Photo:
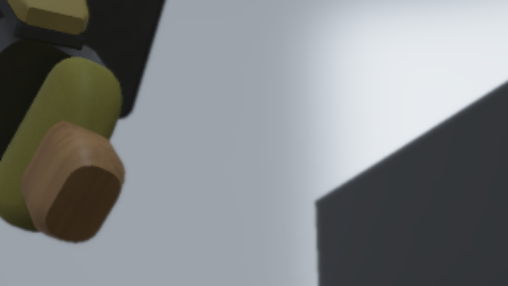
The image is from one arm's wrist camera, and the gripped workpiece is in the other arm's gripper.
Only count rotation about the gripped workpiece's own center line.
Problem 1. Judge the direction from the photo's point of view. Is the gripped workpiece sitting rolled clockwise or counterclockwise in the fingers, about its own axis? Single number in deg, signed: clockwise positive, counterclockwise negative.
14
